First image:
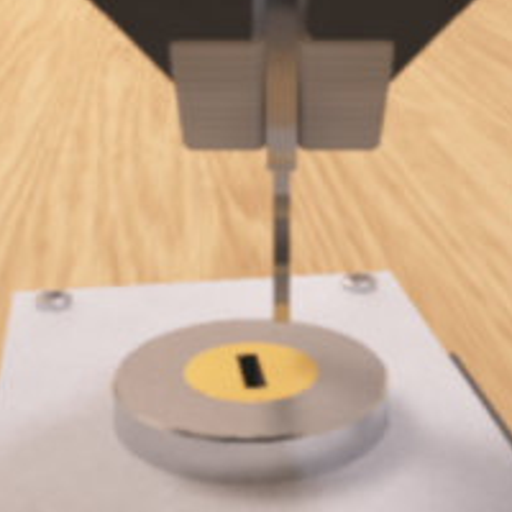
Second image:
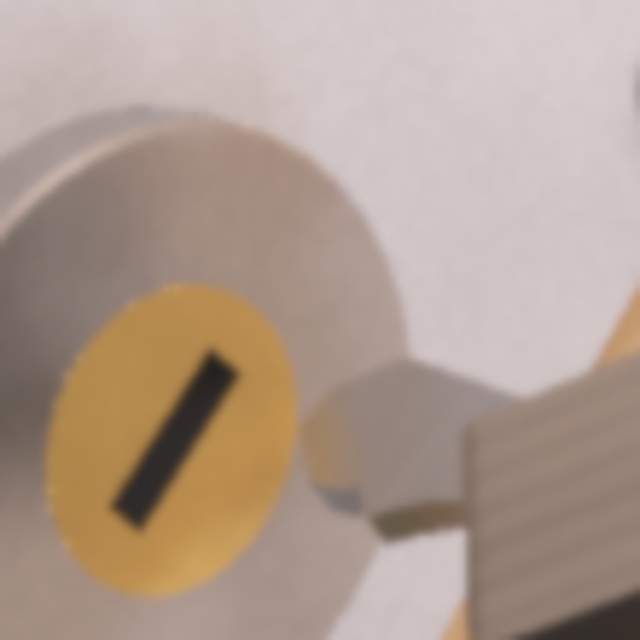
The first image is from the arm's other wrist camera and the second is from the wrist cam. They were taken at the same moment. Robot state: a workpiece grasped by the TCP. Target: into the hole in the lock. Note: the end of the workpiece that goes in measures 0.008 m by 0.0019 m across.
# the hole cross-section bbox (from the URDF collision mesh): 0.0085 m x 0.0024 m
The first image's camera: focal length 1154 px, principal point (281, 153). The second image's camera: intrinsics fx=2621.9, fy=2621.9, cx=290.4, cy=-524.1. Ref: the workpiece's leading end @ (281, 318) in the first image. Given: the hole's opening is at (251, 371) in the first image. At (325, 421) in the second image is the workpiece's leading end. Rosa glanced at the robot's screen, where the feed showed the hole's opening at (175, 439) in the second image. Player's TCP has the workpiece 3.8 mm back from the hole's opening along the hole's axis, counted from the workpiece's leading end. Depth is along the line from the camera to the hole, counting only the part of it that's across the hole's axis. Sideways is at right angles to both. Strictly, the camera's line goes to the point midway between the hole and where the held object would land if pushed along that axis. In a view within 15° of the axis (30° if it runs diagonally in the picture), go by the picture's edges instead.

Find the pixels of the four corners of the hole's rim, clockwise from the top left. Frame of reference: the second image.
(209, 345), (240, 374), (140, 534), (107, 506)
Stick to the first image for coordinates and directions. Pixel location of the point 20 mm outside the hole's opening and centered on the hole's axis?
(249, 188)
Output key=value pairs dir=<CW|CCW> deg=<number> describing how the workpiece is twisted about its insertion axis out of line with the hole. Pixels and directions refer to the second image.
dir=CW deg=9
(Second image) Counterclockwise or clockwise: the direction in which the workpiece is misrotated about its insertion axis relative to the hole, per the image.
clockwise
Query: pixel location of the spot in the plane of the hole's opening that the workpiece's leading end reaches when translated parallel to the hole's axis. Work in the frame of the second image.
(277, 402)
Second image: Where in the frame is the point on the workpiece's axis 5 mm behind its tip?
(392, 448)
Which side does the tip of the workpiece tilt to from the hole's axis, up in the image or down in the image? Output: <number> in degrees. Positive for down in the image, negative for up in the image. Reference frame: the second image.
0
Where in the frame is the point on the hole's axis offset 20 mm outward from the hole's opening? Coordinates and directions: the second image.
(451, 562)
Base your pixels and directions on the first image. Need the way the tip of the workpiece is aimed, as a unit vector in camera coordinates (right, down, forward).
[0.00, 0.97, 0.26]
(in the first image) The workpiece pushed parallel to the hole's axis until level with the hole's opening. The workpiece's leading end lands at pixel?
(281, 351)
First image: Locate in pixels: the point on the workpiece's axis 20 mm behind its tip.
(281, 139)
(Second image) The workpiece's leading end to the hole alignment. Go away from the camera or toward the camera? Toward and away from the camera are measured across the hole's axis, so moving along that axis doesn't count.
toward
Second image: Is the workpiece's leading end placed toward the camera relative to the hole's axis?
no
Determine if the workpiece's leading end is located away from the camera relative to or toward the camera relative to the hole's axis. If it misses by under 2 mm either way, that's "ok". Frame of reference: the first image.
away
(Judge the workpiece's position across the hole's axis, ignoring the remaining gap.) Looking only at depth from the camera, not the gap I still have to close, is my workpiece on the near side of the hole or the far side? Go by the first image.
It's on the far side.
